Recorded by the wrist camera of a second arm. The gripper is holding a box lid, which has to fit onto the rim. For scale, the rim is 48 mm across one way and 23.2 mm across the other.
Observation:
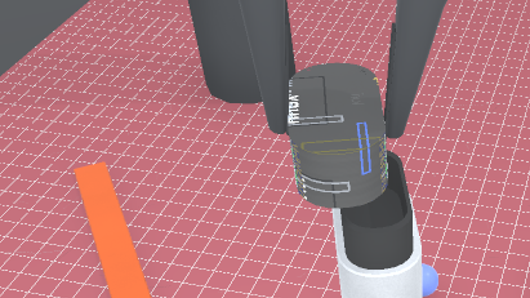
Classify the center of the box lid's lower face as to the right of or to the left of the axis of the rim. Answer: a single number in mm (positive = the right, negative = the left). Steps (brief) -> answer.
Bottom at (340, 158), rim at (372, 188)
Gap along the axis ≈ 7.6 mm
Pushed straight on, it lands at (342, 177)
Its miss has a component of 29.8 px to the left
Scale that way ≈ 2.96 px/mm
Offset = 29.8 / 2.96 = 10.1 mm
So: -10.1
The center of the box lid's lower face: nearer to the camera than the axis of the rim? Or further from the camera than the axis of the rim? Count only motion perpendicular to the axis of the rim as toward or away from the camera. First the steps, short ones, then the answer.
Bottom at (340, 158), rim at (372, 188)
Gap along the axis ≈ 7.6 mm
Pushed straight on, it lands at (342, 177)
Its miss has a component of 12.9 px further from the camera
Scale that way ≈ 1.75 px/mm
Offset = 12.9 / 1.75 = 7.4 mm
So: further
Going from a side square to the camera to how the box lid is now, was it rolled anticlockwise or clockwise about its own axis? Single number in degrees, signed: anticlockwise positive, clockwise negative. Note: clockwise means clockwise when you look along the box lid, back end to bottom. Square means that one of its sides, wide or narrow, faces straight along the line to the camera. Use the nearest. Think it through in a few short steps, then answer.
Across its bottom, its midline runs from (295, 162) to (384, 155)
Square to the camera, that would run from (295, 162) to (384, 155)
So it's rolled about 0°
So: 0
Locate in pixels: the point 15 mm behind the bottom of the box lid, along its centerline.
(336, 119)
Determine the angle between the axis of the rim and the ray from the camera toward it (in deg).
54
